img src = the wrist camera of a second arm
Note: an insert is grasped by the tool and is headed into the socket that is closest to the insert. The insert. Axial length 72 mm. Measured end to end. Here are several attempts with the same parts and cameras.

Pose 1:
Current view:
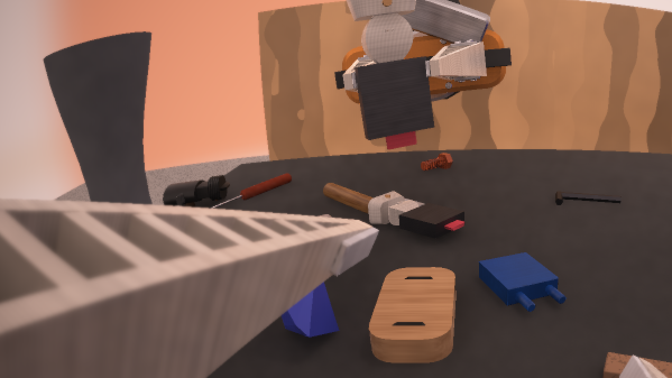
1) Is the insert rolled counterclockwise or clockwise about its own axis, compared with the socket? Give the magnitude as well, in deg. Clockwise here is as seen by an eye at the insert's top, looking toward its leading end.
Counterclockwise, 22°
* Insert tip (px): [401, 146]
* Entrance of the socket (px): [419, 277]

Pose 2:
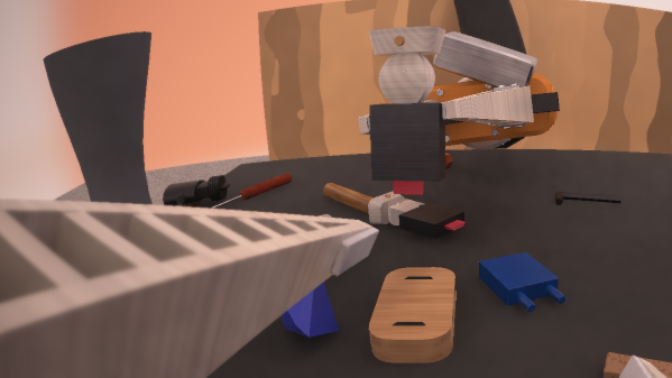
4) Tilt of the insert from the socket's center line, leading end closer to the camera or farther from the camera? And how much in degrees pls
Closer, 5°
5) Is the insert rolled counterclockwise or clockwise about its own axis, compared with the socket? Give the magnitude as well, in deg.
Clockwise, 11°
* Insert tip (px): [409, 193]
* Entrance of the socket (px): [419, 277]

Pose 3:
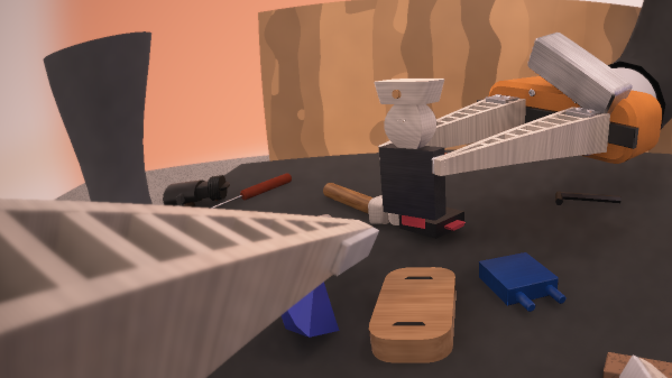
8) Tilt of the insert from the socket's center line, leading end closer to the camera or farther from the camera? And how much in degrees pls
0°
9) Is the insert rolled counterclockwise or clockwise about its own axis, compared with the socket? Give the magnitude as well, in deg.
Clockwise, 27°
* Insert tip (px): [414, 225]
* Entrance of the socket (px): [419, 277]

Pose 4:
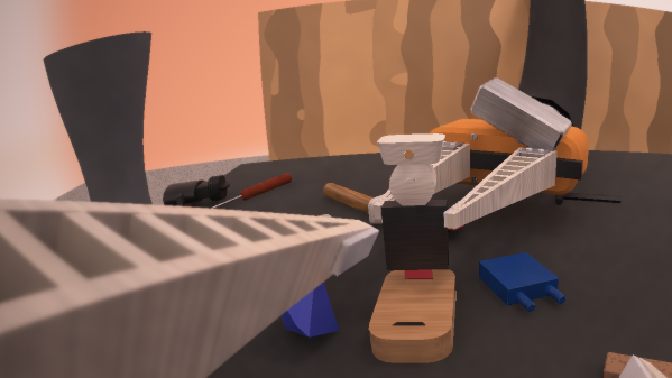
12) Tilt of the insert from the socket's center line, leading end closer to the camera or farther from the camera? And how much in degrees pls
0°
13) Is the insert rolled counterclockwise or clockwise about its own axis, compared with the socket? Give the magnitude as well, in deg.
0°
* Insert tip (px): [419, 277]
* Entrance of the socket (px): [419, 277]

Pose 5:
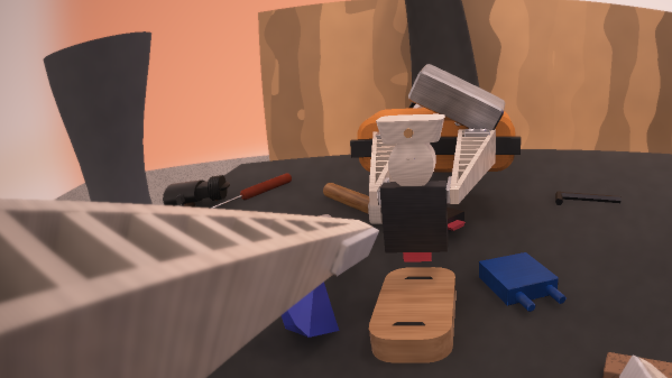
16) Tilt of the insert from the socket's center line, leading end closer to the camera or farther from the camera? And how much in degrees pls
0°
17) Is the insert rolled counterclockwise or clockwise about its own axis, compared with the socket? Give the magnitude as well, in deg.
0°
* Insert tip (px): [417, 260]
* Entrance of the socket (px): [419, 277]

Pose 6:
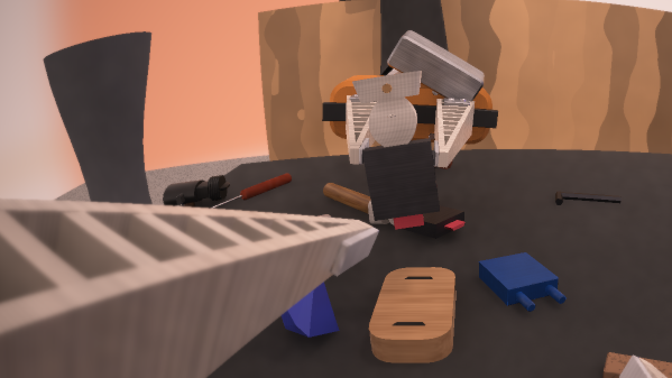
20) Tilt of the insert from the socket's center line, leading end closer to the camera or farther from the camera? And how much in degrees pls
Closer, 2°
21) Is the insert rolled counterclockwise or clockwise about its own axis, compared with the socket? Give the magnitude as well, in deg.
Counterclockwise, 5°
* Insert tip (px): [409, 226]
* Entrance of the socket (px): [419, 277]

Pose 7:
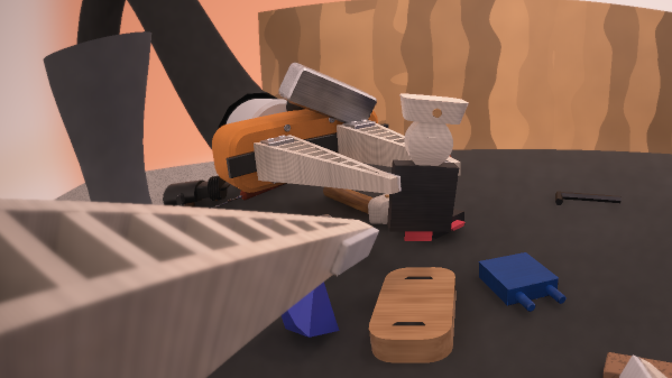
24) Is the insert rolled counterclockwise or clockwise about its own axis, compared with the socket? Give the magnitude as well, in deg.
Counterclockwise, 17°
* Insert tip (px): [417, 240]
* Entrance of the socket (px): [419, 277]

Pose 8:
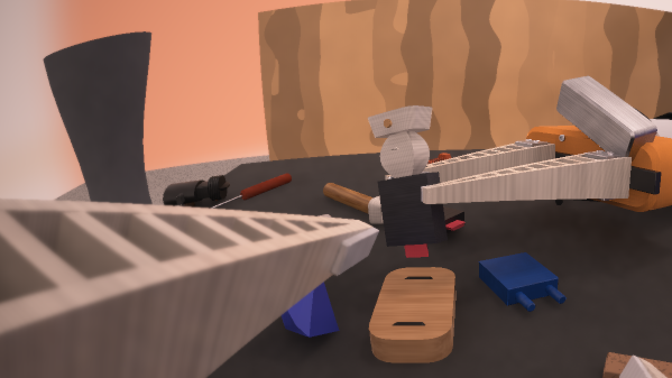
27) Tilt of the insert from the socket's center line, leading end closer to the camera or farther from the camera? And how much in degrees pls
Closer, 17°
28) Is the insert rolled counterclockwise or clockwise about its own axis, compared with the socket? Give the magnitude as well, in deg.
Clockwise, 30°
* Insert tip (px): [418, 256]
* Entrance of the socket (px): [419, 277]
